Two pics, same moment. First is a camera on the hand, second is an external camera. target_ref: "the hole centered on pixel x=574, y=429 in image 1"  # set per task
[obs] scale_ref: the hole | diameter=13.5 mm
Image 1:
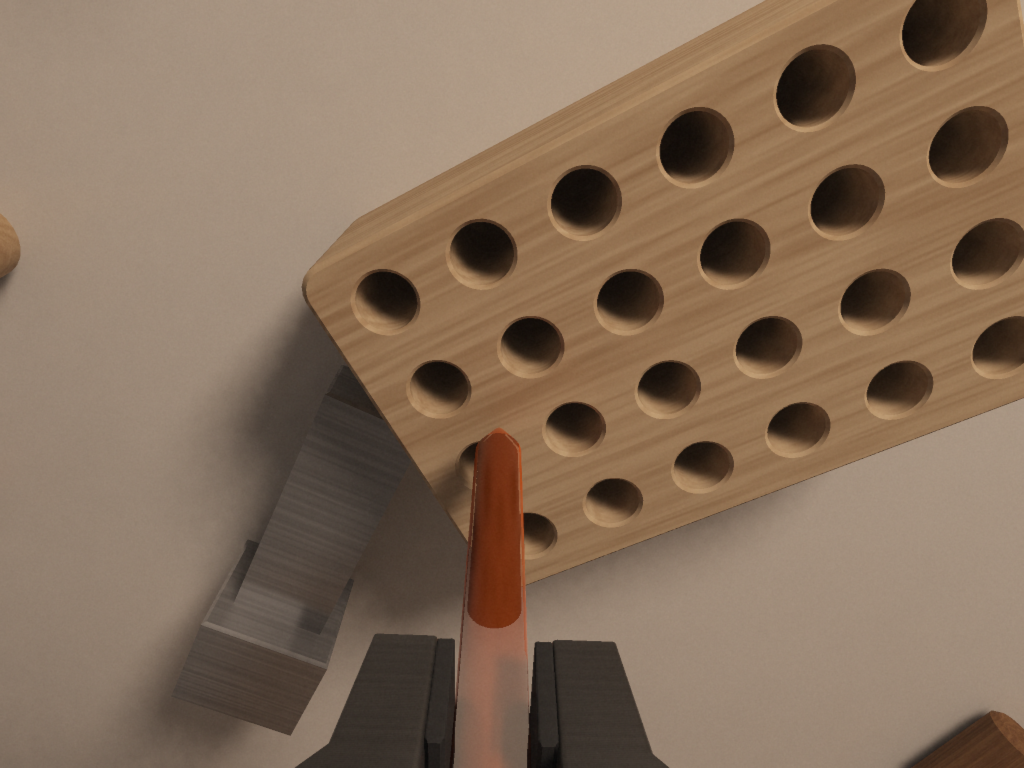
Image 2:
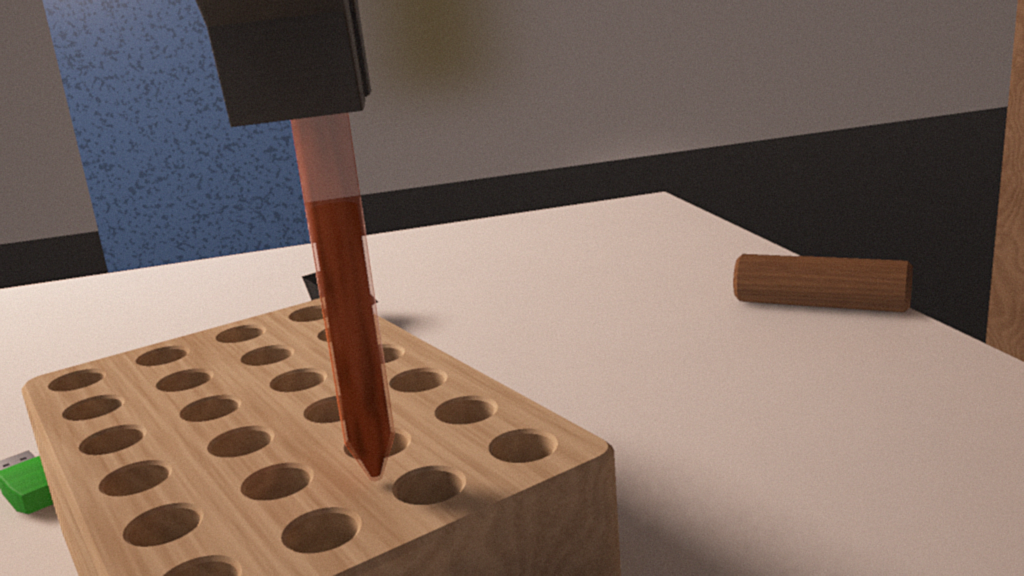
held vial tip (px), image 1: [498, 432]
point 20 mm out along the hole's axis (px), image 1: [581, 477]
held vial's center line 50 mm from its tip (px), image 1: [495, 579]
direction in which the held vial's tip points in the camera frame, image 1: [0.00, -0.45, 0.89]
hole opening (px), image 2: [377, 443]
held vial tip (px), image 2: [376, 478]
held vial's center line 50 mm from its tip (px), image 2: [339, 242]
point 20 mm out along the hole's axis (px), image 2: [365, 360]
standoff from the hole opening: 1.4 mm
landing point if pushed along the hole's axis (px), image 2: [376, 483]
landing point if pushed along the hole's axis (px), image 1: [499, 429]
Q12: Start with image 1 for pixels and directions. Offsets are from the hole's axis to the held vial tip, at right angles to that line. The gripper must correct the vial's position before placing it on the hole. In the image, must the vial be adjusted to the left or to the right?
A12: To the right
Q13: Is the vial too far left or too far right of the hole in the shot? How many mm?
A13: Left, 17.6 mm
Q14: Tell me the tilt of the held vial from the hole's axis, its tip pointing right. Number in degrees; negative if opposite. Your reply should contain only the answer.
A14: -1
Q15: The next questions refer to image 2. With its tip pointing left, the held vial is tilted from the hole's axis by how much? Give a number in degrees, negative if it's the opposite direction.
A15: 0
